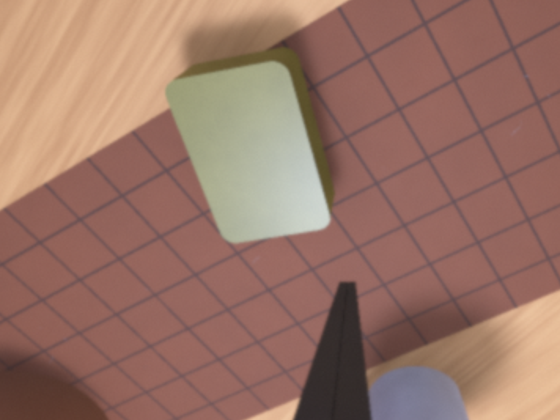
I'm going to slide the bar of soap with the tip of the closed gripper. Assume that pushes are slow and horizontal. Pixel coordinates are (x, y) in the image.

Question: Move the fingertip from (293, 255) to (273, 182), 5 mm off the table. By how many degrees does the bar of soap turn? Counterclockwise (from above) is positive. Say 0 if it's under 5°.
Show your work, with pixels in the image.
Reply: In the image, it goes mostly up.
The center of mass is at (258, 148). Projected to the push's height, it's at (262, 142).
The push's line passes through the center of mass.
Pushing up, through the center of mass, slides it with almost no turn.
Answer: 0
